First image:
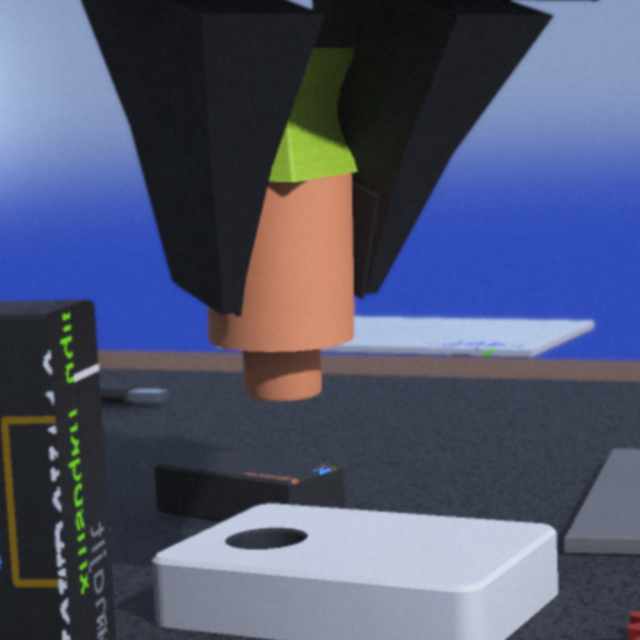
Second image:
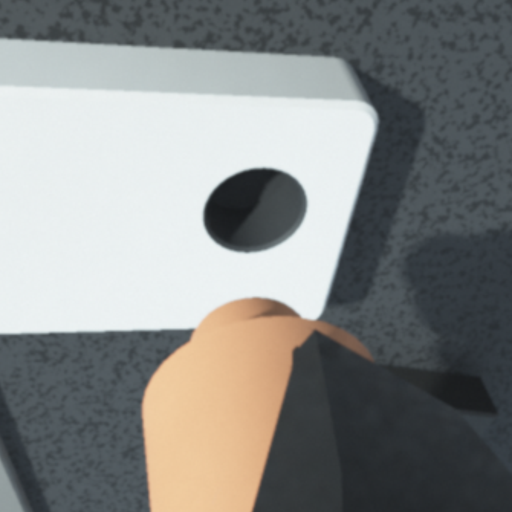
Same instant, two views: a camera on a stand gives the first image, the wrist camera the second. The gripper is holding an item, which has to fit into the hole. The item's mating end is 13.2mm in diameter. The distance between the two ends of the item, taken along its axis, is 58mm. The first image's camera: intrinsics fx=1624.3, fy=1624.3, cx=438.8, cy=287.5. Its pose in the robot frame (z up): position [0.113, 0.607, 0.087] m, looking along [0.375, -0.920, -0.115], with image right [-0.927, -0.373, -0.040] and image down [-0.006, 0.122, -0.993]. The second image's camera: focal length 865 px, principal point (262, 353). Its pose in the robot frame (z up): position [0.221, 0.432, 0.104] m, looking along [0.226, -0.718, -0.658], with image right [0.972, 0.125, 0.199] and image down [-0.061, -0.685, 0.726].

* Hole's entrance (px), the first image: (266, 538)
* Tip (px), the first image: (283, 392)
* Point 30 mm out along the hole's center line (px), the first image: (257, 370)
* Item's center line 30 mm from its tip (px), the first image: (278, 218)
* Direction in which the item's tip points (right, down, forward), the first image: [0.01, 0.99, 0.15]
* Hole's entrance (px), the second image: (255, 212)
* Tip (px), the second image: (248, 338)
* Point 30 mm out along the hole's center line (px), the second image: (306, 375)
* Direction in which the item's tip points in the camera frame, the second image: [-0.16, -0.71, 0.68]
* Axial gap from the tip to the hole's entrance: 26.8 mm
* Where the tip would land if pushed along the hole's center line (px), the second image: (210, 193)
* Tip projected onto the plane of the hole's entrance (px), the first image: (291, 545)
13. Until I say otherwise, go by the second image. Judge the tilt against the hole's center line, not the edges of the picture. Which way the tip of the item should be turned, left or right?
It should be turned to the left.
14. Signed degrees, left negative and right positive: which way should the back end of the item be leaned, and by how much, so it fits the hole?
+2°
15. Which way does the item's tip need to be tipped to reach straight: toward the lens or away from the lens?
Toward the lens, by 2°.
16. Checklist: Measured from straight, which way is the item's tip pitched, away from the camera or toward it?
The tip is pitched 2° away from the camera.
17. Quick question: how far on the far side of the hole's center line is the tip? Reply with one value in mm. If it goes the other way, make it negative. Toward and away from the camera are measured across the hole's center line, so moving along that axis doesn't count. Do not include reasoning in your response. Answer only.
-5.2
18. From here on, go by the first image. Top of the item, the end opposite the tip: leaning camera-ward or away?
Camera-ward
